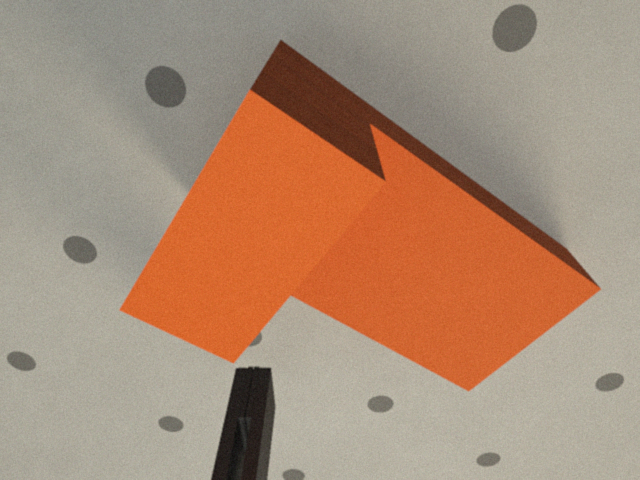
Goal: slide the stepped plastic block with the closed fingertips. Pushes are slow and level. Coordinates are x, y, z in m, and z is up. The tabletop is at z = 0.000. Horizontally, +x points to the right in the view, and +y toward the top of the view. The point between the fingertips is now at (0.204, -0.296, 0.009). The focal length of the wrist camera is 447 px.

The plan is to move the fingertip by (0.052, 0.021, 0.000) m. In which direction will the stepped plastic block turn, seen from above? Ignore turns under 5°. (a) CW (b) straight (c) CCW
c
